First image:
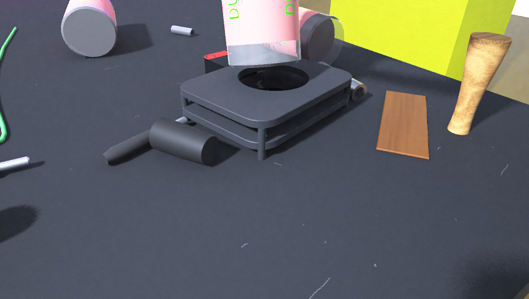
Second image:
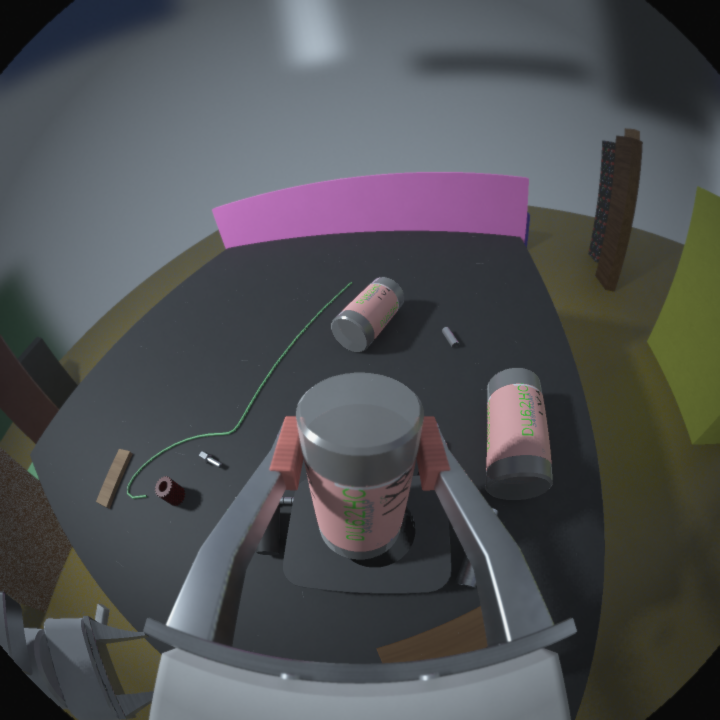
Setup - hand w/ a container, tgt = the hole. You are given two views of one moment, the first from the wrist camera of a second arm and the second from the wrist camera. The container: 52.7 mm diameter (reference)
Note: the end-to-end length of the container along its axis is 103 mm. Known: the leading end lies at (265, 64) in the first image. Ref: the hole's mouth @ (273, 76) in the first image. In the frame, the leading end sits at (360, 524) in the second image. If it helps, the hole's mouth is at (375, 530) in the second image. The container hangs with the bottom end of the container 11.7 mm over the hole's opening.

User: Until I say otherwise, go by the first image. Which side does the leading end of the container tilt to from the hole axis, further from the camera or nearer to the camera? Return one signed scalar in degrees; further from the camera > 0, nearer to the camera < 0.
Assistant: -15
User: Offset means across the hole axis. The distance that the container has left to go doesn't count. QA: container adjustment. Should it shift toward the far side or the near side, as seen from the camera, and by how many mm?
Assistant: Far side, 6.2 mm
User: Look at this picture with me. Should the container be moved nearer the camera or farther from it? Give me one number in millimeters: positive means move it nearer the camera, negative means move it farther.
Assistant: -6.2 mm
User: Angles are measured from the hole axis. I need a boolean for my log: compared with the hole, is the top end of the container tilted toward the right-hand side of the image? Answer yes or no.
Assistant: no
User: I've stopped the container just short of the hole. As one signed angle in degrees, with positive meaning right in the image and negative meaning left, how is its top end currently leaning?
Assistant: -6°
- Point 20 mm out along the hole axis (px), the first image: (274, 50)
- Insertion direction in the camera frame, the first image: [-0.02, 0.84, 0.55]
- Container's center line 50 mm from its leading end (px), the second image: (360, 481)
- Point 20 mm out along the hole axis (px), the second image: (372, 523)
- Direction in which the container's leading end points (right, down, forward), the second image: [0.00, 0.87, 0.49]
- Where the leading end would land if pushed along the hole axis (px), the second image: (362, 528)
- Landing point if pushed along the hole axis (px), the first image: (264, 79)
